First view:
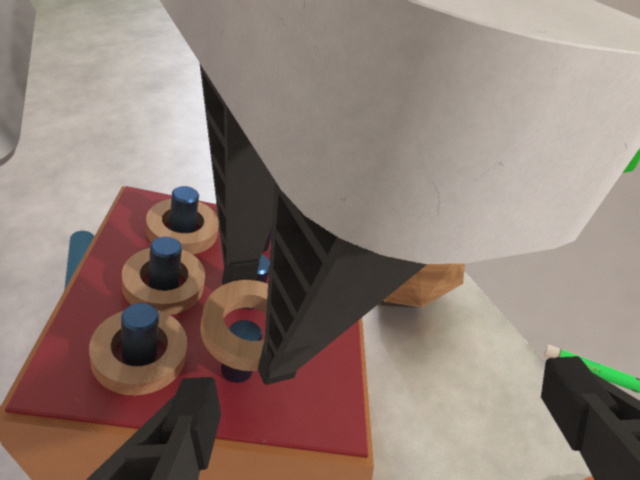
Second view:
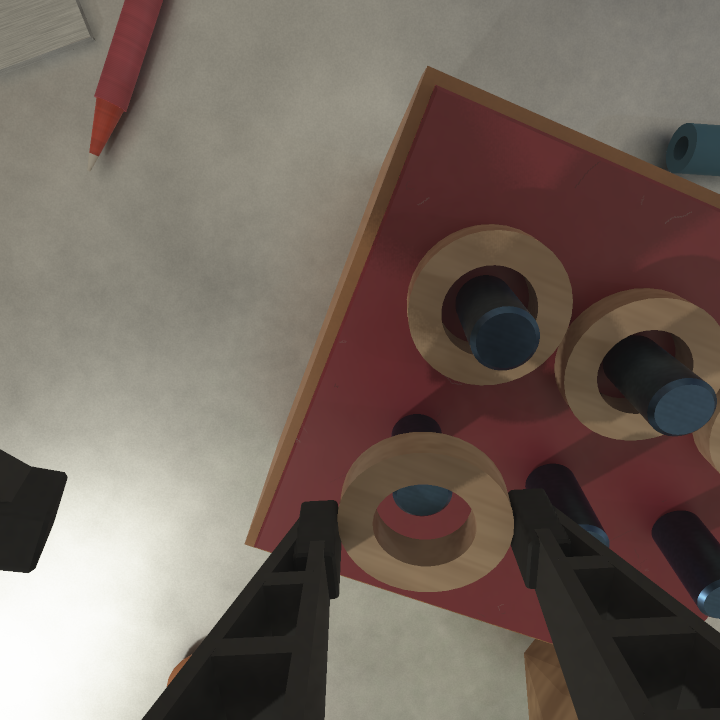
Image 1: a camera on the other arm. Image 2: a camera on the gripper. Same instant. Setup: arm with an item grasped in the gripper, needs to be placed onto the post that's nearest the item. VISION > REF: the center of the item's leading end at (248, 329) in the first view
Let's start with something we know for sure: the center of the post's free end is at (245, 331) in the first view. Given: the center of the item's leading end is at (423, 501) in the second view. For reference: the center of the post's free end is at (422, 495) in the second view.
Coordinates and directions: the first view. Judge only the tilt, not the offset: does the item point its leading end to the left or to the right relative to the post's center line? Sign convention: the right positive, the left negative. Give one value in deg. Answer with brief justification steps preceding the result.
Leading end at (248, 329)
10 mm back along its center line: (253, 312)
If it were straight, that would be at (252, 311)
The difference has a component of 0.6 px to the right
At about 2.87 px/mm, that's 0.6 / 2.87 = 0.2 mm
Its back end leans asin(0.2 / 10) = 1° that way, so its leading end points to the left
Final answer: -1
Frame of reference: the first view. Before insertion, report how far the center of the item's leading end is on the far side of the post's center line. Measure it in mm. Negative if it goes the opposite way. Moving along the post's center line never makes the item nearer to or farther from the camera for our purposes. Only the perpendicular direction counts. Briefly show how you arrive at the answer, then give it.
The first view: leading end at (248, 329), post at (245, 331)
The second view: leading end at (423, 501), post at (422, 495)
Let g be the gap along the axis, d the offset away from the first view's camera, and s the offset to the right in the first view
s ≈ 0.8 mm
In the first view it looks 1.0 mm out along the axis: 0.62 g + 0.78 d = 1.0
In the second view it looks 0.0 mm across the axis (right is positive): 0.85 d - 0.53 s = 0.0
Solving: g = 1.0 mm, d = 0.5 mm
Final answer: +0.5
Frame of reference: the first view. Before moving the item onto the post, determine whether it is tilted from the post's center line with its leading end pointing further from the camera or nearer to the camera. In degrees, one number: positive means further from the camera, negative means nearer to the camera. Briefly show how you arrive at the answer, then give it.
Leading end at (248, 329)
10 mm back along its center line: (253, 312)
If it were straight, that would be at (252, 311)
The difference has a component of 0.9 px nearer to the camera
At about 2.19 px/mm, that's 0.9 / 2.19 = 0.4 mm
Its back end leans asin(0.4 / 10) = 2° that way, so its leading end points further from the camera
Final answer: +2
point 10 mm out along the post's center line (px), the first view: (249, 314)
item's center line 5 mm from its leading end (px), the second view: (423, 517)
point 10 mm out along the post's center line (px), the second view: (425, 528)
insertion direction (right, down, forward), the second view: [0.05, -0.40, 0.92]
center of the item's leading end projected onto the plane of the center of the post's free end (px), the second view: (423, 498)
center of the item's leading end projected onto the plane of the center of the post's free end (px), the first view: (248, 331)
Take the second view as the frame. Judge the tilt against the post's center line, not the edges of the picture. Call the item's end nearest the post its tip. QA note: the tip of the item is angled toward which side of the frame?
Right
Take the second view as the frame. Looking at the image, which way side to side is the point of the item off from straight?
Right
